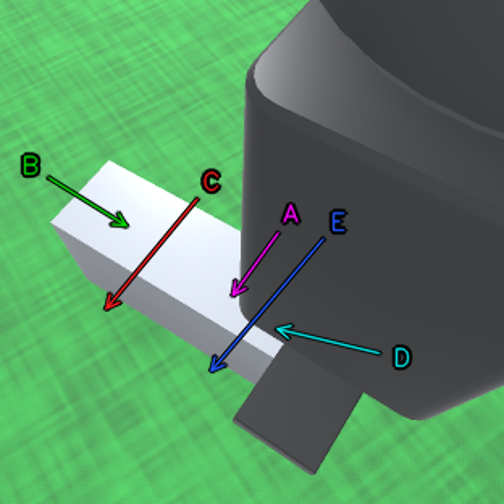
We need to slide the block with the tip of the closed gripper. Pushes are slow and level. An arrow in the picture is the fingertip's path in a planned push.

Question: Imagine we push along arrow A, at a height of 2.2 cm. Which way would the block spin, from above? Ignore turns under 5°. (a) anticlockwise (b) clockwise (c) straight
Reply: b
